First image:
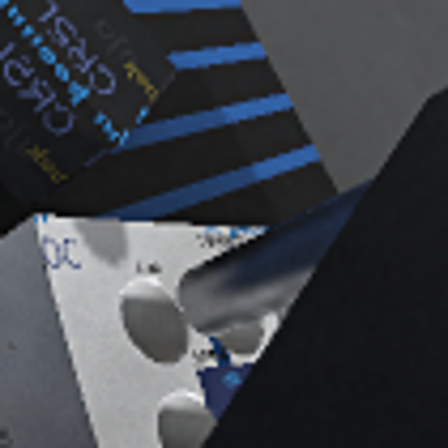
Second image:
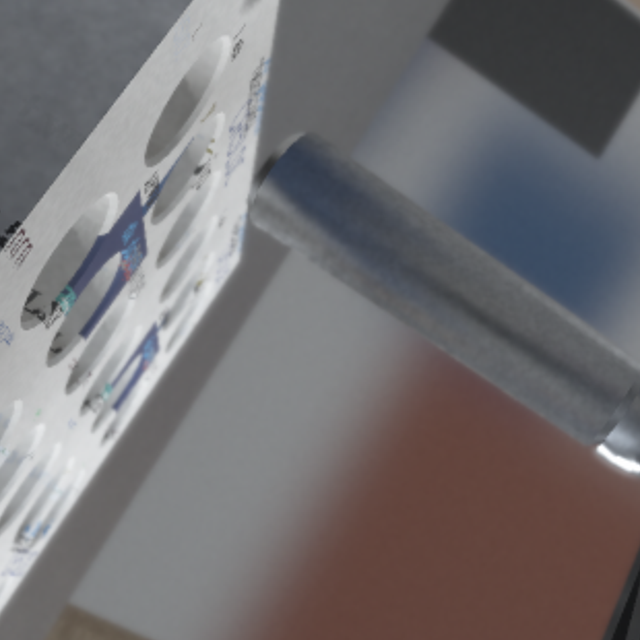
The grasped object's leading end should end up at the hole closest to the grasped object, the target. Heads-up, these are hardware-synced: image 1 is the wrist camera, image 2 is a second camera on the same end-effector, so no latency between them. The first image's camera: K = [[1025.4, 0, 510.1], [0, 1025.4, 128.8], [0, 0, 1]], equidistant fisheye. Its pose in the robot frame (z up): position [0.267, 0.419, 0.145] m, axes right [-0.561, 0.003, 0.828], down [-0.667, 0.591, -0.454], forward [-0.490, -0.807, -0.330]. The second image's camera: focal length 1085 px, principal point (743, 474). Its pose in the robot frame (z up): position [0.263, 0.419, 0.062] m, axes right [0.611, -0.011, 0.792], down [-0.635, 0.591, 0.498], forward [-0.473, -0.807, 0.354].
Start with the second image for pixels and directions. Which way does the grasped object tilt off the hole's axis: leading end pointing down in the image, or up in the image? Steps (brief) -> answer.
Leading end at (274, 171)
30 mm back along its center line: (537, 351)
If it were straight, that would be at (541, 340)
The difference has a component of 11.8 px down in the image
At about 9.6 px/mm, that's 11.8 / 9.6 = 1.2 mm
Its back end leans asin(1.2 / 30) = 2° that way, so its leading end points up in the image
Answer: up
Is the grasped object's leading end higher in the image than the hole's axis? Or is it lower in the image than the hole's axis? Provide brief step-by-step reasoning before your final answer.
Leading end at (274, 171), hole at (188, 102)
Gap along the axis ≈ 9.0 mm
Pushed straight in, it lands at (182, 113)
Its miss has a component of 12.2 px down in the image
Scale that way ≈ 10.75 px/mm
Offset = 12.2 / 10.75 = 1.1 mm
Answer: lower
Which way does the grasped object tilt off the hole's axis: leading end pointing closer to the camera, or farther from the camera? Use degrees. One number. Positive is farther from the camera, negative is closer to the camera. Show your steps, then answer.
If it were straight, the grasped object would be seen about 84° from end-on
It's seen about 75° from end-on
Its back end leans 84 - 75 = 9° closer to the camera, so its leading end points farther from the camera
Answer: 9
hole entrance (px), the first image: (156, 320)
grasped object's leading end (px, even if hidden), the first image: (201, 304)
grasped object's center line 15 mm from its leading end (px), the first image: (268, 273)
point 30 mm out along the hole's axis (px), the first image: (300, 240)
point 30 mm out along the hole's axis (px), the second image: (472, 283)
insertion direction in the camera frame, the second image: [-0.79, -0.50, -0.35]
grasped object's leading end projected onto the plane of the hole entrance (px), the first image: (161, 325)
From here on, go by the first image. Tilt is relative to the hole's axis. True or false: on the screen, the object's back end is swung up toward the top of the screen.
False
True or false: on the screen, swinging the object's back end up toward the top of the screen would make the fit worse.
False
